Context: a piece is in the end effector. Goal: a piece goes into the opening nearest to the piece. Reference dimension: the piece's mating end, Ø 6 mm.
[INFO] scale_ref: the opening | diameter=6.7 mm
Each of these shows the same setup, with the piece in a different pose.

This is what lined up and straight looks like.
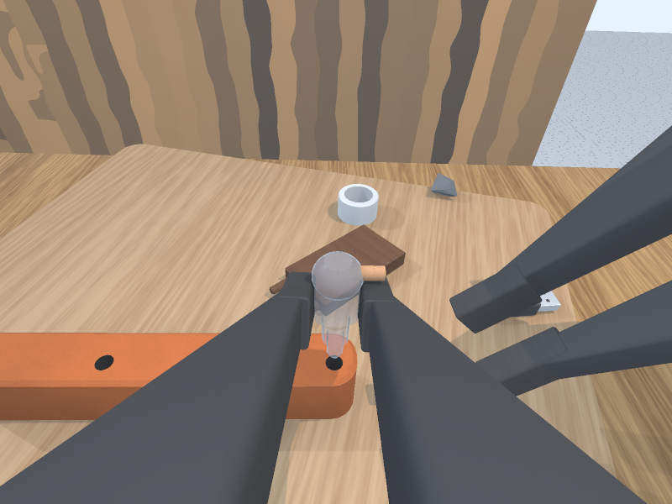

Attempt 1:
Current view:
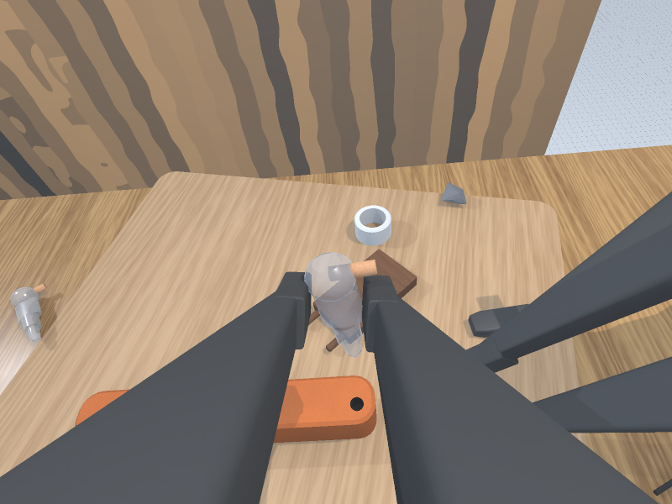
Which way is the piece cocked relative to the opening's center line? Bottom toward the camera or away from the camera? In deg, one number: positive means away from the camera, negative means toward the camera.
-10.0
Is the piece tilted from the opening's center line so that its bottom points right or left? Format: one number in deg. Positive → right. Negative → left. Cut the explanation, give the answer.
+4.8
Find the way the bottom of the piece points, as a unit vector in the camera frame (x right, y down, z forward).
[0.21, 0.73, 0.65]
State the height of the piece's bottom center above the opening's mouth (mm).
57.8 mm

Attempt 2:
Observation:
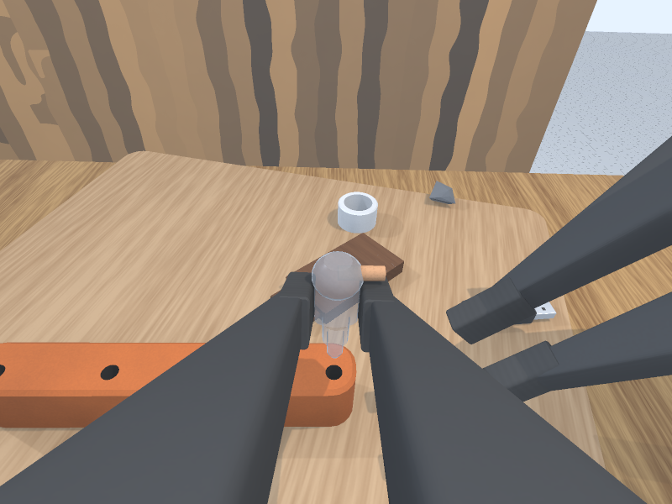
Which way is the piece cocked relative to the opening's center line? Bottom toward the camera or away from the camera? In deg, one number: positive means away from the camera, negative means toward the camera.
0.0
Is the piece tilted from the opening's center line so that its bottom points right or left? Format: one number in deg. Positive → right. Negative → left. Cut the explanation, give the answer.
0.0
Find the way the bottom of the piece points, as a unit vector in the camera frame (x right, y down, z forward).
[-0.03, 0.74, 0.67]
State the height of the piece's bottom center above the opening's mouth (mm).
11.7 mm

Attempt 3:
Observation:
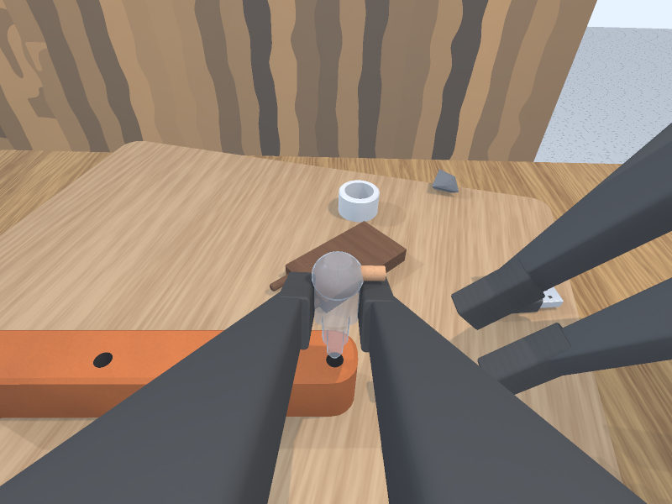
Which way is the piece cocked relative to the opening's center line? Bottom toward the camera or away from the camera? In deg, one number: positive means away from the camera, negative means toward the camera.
-0.3
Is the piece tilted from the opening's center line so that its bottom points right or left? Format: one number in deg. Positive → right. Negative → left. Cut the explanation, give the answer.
-0.2
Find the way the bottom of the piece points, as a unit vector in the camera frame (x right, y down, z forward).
[-0.03, 0.74, 0.67]
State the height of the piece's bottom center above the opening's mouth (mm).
3.3 mm

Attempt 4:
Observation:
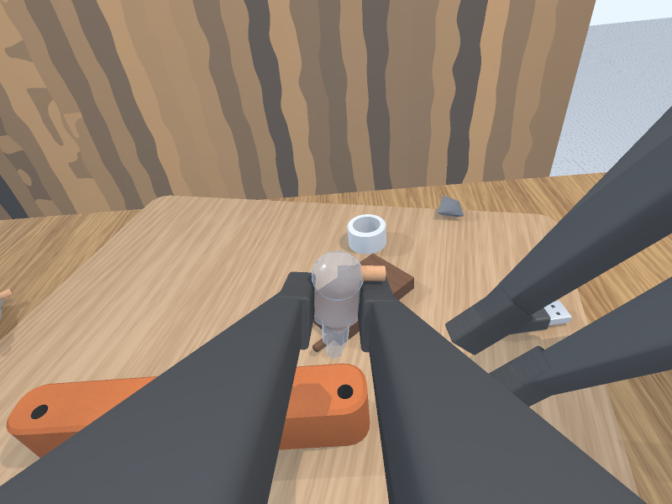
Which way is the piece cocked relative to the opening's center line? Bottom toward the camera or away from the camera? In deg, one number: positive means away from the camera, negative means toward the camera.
+3.9
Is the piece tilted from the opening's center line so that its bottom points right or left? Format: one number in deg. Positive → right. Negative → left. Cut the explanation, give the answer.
-6.5
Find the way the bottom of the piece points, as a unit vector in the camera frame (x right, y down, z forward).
[-0.03, 0.74, 0.67]
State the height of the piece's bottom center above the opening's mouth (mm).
23.4 mm

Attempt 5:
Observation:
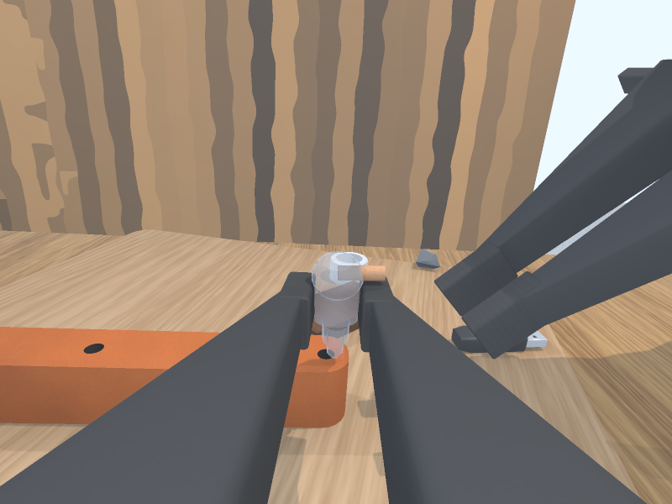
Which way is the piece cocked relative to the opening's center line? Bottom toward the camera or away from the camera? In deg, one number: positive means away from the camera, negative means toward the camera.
+21.5
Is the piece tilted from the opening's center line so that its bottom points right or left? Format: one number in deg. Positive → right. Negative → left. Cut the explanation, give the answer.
+0.8
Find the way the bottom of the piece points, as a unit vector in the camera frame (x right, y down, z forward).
[-0.03, 0.74, 0.67]
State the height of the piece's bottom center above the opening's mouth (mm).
2.1 mm

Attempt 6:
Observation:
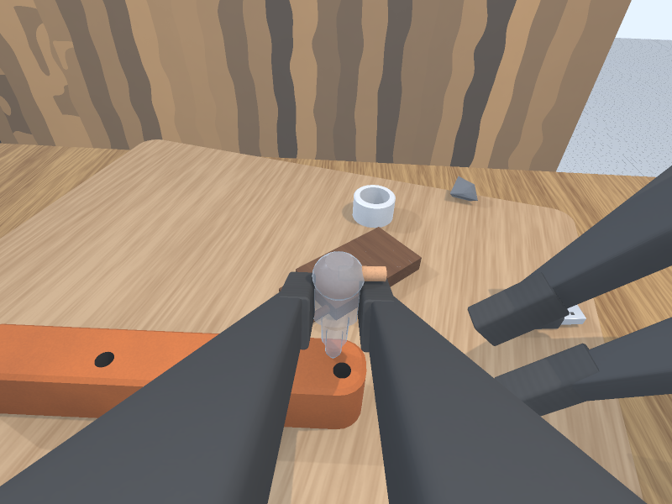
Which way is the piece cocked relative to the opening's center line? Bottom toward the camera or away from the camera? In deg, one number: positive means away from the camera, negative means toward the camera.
+0.4
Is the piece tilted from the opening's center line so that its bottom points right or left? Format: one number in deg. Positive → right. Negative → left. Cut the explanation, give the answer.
-1.1
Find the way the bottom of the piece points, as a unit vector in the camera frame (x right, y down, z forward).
[-0.04, 0.74, 0.67]
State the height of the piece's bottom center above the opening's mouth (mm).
0.2 mm

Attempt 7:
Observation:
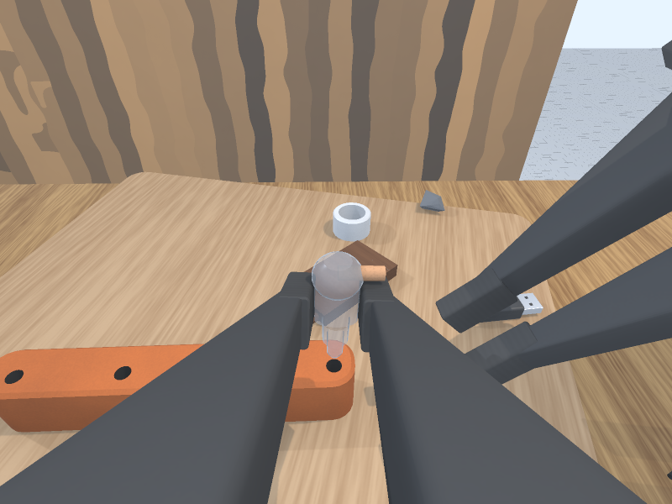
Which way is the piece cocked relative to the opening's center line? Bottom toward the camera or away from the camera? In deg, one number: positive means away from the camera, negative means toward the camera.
+2.8
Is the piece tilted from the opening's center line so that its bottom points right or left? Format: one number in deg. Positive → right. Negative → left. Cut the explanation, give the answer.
-1.2
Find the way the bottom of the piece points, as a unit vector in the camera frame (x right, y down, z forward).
[-0.03, 0.74, 0.67]
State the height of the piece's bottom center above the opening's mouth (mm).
18.2 mm
